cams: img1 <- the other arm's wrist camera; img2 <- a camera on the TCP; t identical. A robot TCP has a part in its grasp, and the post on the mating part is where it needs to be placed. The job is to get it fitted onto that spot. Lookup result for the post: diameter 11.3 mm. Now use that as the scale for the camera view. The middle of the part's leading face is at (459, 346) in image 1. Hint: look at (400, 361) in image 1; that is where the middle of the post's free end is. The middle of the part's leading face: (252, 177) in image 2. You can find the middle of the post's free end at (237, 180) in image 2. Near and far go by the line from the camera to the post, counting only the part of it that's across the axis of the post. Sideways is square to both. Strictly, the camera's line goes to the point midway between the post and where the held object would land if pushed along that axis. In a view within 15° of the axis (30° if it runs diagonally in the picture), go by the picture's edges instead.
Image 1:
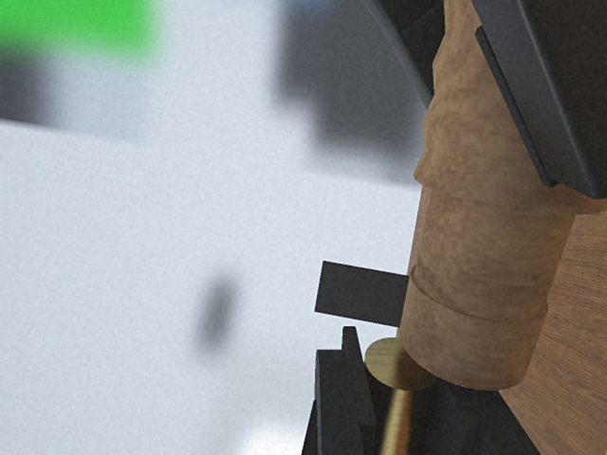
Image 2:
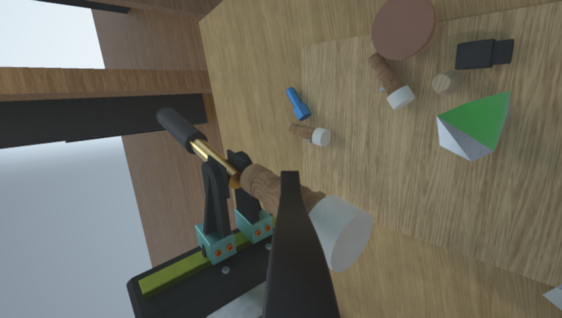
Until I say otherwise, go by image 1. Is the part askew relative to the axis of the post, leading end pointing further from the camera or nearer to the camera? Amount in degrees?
nearer, 4°
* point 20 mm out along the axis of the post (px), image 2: (255, 196)
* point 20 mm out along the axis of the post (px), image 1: (419, 248)
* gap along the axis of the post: 2.8 mm
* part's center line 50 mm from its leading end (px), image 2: (311, 216)

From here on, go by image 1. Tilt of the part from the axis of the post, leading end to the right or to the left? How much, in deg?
left, 1°
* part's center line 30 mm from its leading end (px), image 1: (510, 151)

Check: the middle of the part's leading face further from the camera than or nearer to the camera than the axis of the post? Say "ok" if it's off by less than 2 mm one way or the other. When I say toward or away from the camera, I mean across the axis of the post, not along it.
further

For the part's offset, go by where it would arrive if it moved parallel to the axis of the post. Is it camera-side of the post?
No.
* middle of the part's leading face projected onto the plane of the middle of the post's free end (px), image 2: (250, 175)

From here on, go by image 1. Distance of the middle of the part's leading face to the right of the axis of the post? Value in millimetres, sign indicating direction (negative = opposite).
7.8

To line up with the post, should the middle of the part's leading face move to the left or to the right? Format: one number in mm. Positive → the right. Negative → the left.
-7.8
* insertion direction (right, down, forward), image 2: [-0.60, -0.39, 0.70]
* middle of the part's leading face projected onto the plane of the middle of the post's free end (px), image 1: (455, 360)
